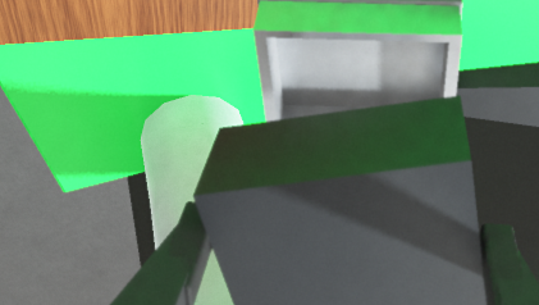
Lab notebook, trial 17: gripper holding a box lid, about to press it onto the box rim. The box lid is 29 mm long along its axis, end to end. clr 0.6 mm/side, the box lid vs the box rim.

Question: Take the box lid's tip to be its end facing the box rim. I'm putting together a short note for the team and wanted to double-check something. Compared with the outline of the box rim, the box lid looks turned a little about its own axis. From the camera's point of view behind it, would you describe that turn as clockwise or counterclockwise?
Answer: Counterclockwise
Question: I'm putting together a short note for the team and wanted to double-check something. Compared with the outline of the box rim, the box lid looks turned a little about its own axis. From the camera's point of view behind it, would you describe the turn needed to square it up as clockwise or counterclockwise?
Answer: Clockwise
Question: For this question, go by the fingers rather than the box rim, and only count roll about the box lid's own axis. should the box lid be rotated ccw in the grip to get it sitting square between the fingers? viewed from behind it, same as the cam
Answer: no
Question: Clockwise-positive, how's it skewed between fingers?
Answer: -14°
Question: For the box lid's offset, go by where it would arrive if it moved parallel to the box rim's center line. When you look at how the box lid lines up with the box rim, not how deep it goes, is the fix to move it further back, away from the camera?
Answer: No
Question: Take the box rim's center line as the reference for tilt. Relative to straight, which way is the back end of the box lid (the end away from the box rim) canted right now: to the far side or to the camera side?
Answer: Camera side
